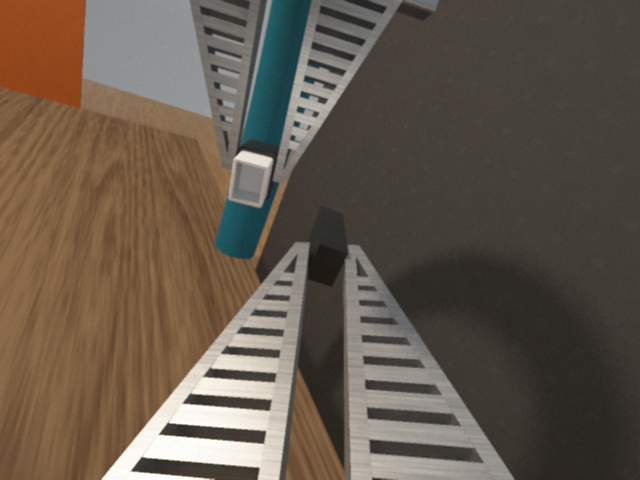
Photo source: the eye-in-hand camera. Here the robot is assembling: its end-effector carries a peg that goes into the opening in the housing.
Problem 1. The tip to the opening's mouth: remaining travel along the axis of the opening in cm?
0.79 cm

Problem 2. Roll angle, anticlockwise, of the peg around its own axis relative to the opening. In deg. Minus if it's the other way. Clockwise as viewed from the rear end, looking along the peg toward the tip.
-5

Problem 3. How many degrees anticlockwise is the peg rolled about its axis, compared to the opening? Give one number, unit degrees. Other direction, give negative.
-5

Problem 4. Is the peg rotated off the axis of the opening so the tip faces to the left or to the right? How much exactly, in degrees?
Right, 1°

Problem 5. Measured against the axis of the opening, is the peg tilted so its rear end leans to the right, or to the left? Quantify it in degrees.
Left, 1°

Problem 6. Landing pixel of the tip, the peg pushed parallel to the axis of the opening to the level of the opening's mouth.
[325, 215]

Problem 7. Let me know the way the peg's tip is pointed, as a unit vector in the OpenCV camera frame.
[0.03, -0.48, 0.87]

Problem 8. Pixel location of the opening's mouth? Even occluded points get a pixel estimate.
[247, 184]

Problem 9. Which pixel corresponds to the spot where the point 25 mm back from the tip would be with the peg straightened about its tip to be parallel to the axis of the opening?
[327, 261]

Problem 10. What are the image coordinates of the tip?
[325, 224]

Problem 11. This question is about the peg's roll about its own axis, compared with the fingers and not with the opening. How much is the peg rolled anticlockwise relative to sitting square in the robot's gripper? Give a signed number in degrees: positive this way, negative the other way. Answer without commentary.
-19

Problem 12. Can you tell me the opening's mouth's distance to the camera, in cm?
11.7 cm

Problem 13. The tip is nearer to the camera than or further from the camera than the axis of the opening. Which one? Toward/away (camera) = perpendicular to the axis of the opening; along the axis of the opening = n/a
Further

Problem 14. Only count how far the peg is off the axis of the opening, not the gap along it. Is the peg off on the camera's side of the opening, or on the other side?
the other side

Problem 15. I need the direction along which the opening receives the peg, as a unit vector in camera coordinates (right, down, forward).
[0.02, -0.49, 0.87]
